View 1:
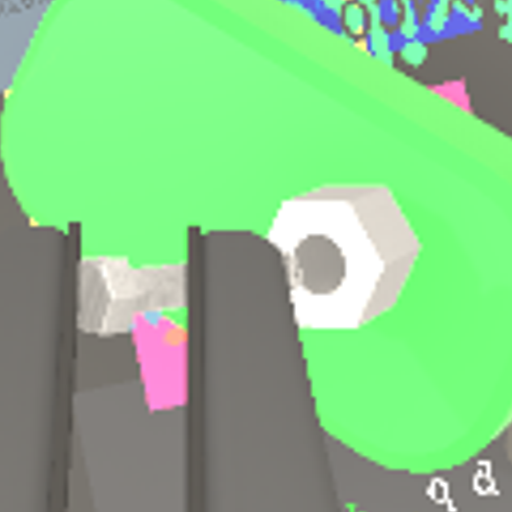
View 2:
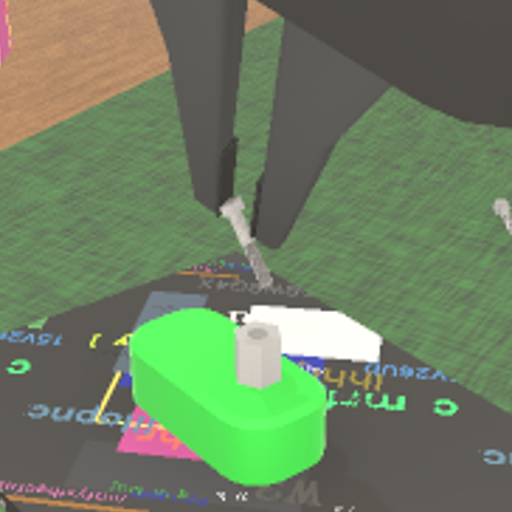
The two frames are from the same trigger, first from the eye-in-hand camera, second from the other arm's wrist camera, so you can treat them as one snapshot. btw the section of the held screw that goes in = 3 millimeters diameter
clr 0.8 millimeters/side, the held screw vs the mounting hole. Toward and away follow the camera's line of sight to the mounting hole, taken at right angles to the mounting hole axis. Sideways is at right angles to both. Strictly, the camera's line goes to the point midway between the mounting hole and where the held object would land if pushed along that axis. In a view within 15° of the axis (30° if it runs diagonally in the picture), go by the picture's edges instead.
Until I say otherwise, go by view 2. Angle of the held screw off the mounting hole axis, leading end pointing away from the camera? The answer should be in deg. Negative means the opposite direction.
-13
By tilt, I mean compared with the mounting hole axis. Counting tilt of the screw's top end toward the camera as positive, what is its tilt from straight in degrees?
-13°
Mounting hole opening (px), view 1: (319, 264)
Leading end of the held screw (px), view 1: (287, 272)
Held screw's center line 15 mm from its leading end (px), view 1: (132, 291)
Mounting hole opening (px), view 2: (257, 333)
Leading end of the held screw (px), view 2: (266, 284)
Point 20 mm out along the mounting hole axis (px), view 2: (257, 248)
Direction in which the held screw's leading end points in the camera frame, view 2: [0.41, 0.85, 0.32]
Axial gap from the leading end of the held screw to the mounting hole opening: 11.6 mm
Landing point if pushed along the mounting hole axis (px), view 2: (266, 332)
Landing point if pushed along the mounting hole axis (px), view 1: (336, 248)
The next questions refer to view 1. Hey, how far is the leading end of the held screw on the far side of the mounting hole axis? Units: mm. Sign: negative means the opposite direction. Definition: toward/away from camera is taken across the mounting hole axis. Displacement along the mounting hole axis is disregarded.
-1.9
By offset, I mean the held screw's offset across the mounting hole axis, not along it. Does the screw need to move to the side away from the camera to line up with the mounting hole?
Yes
